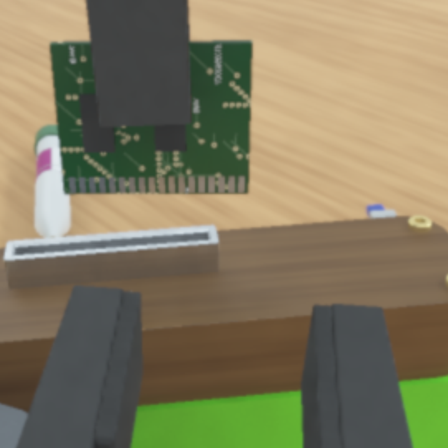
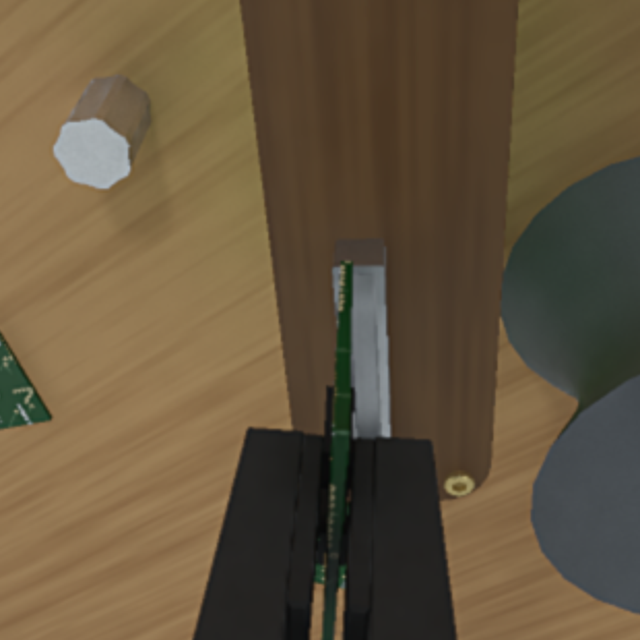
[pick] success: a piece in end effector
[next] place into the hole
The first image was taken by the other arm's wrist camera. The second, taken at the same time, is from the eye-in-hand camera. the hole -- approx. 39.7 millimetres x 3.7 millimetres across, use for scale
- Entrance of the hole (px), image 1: (112, 242)
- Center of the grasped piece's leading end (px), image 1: (156, 192)
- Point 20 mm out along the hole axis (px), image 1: (103, 153)
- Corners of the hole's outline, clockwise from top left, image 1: (15, 245), (207, 229), (209, 238), (13, 254)
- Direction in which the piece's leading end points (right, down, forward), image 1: [0.01, 0.88, 0.48]
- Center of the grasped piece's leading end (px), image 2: (340, 374)
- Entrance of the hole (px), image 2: (364, 383)
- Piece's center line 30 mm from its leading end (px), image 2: (334, 543)
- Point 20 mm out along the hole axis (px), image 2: (361, 481)
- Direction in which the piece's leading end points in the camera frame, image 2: [0.05, -0.59, 0.81]
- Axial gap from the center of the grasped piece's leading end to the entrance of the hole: 9.1 mm
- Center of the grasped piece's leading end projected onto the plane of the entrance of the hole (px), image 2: (342, 333)
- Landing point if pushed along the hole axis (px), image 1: (158, 231)
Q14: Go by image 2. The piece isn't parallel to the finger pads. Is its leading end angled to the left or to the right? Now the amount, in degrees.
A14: Left, 1°
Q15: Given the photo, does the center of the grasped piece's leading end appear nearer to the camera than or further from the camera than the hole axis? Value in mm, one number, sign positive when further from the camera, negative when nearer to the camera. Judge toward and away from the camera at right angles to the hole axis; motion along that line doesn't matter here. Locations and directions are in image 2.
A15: -9.5
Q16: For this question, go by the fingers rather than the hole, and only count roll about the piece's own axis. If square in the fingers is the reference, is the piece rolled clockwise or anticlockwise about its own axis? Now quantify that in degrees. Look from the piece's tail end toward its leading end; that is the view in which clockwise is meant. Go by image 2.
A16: 0°
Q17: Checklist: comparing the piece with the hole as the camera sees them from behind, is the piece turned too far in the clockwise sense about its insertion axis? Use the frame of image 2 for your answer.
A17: Yes
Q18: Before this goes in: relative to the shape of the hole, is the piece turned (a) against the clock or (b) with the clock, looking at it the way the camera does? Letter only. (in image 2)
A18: b
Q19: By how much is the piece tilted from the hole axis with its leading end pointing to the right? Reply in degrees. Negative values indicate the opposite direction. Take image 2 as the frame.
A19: -1
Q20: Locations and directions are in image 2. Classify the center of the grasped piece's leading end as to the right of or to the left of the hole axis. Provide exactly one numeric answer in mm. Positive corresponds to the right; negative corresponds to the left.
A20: -3.6
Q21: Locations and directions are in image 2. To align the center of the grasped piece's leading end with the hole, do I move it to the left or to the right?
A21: Right
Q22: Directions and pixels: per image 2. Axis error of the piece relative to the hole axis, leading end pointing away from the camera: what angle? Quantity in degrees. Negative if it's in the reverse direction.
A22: 1
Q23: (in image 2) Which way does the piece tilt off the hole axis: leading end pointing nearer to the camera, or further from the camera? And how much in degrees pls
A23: Further, 1°
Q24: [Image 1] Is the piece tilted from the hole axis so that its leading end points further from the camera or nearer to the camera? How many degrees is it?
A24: Further, 1°
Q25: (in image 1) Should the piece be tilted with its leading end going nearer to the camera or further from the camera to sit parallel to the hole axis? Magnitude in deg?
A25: Nearer, 1°
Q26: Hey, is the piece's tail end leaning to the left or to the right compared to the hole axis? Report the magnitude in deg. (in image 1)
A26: Right, 1°
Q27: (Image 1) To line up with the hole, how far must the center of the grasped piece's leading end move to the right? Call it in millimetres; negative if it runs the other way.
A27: -9.8
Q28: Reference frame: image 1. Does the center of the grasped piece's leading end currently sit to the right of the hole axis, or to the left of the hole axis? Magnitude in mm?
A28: Right, 9.8 mm
